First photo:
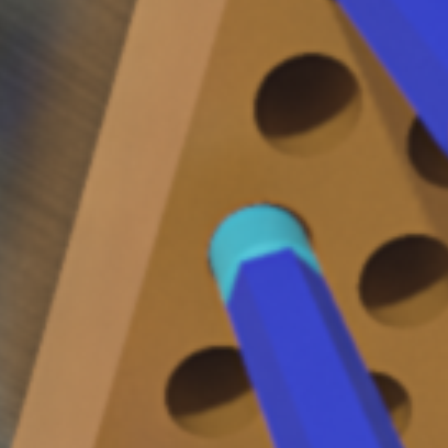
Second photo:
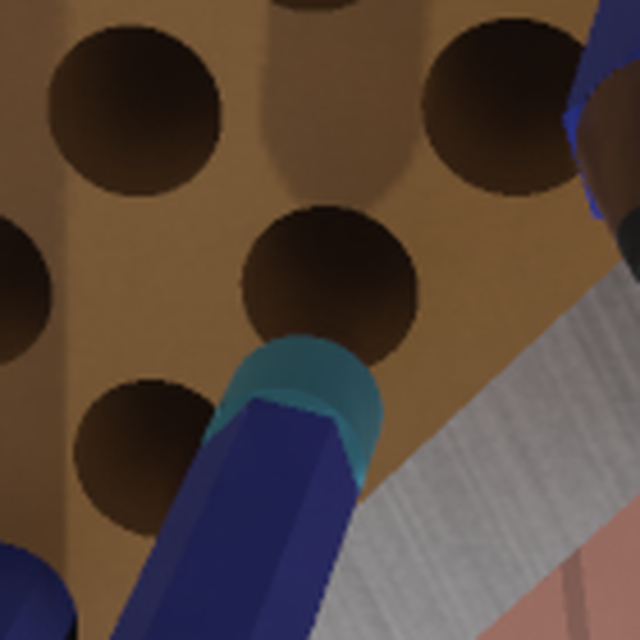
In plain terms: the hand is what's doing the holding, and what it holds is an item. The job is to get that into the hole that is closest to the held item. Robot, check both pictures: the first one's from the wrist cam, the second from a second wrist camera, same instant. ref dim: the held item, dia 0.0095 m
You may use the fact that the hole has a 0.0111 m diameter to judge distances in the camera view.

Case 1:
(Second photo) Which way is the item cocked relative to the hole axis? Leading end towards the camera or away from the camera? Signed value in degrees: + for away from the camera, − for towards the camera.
-1

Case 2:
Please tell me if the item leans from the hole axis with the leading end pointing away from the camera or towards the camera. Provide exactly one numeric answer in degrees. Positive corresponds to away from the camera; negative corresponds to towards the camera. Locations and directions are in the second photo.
-1

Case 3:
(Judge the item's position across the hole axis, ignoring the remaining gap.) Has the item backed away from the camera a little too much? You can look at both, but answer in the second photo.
Yes

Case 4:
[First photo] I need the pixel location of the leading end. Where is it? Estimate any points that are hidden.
[256, 246]

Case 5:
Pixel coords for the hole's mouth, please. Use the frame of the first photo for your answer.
[261, 253]

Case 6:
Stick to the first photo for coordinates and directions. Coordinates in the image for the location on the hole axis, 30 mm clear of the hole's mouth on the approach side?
[323, 398]

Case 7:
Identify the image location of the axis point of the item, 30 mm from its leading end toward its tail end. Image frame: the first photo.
[316, 394]

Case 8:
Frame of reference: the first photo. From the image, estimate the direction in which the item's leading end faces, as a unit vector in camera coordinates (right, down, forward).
[-0.23, -0.40, 0.89]

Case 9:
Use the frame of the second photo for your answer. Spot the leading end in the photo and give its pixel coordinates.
[306, 403]

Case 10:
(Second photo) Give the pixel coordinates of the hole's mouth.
[329, 290]

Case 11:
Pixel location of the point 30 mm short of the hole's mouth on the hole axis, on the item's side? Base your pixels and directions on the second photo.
[242, 474]

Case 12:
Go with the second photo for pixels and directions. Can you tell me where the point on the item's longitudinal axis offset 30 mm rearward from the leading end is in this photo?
[217, 622]

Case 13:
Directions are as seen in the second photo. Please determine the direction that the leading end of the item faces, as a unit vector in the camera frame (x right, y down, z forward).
[0.28, -0.35, 0.89]

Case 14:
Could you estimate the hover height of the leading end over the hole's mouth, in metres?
0.0074 m

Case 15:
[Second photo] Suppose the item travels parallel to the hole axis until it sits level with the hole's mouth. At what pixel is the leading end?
[325, 360]

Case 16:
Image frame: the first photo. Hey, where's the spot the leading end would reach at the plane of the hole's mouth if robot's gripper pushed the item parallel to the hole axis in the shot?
[243, 215]

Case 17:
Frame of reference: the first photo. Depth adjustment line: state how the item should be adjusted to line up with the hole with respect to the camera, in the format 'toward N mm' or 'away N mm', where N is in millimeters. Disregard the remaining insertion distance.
away 4.7 mm
